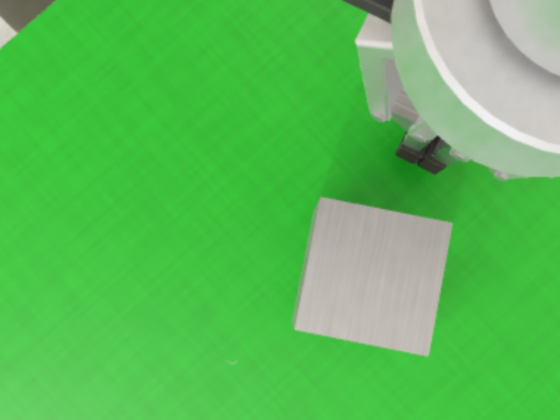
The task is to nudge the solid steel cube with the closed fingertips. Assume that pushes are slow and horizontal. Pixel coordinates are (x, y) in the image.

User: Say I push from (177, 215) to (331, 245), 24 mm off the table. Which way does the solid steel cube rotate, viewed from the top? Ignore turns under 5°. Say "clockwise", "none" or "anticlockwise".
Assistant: clockwise
